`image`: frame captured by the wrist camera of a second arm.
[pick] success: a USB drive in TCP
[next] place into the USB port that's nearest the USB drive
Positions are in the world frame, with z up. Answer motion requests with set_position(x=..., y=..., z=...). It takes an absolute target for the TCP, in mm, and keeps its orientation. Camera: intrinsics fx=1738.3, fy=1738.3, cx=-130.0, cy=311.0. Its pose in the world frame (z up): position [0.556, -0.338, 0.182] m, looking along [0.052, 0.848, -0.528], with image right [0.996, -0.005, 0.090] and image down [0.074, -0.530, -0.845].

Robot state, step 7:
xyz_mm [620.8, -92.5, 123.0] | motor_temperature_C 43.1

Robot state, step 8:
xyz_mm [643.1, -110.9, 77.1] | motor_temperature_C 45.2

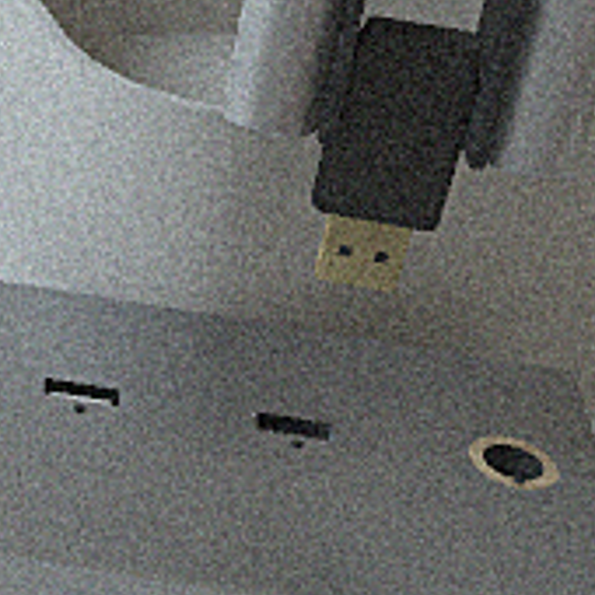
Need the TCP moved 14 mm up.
set_position(x=643.1, y=-110.9, z=91.1)

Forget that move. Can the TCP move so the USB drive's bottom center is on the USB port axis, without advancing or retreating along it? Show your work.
Now at [643.1, -110.9, 77.1]
Move by [-2.9, 0.3, 0.0]
x: 643.1 - 2.9 = 640.2
y: -110.9 + 0.3 = -110.6
z: 77.1 + 0.0 = 77.1
Answer: set_position(x=640.2, y=-110.6, z=77.1)

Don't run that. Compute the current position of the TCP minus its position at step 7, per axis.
[22.3, -18.4, -45.9]

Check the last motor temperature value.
45.2 C
